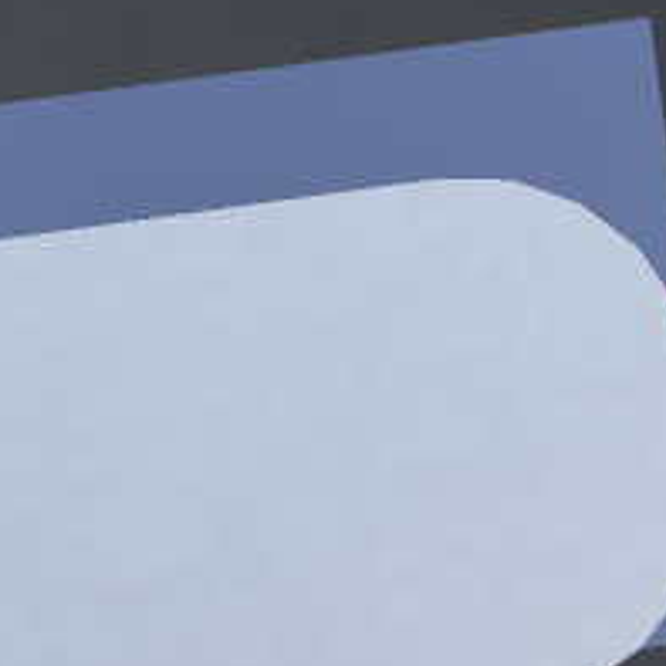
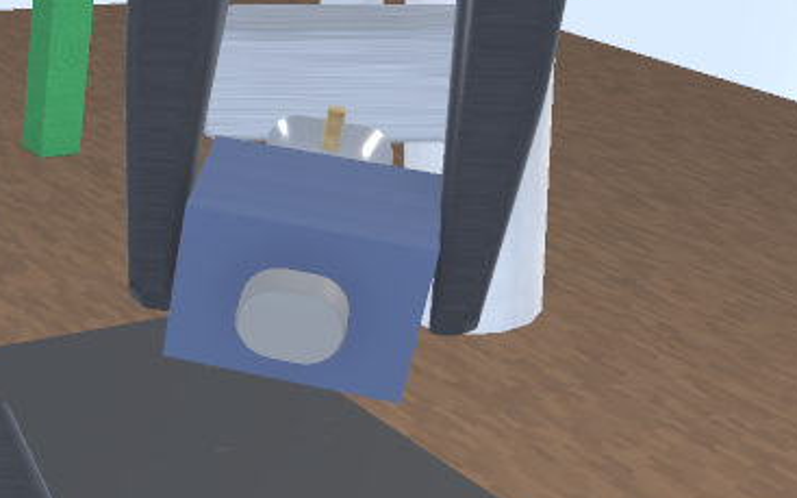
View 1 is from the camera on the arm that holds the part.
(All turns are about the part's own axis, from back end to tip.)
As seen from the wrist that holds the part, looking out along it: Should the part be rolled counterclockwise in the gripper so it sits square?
No

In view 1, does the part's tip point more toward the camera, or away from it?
Away

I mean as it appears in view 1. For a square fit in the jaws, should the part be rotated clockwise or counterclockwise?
Clockwise

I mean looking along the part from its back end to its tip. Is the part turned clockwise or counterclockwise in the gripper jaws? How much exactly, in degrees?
Counterclockwise, 7.0°
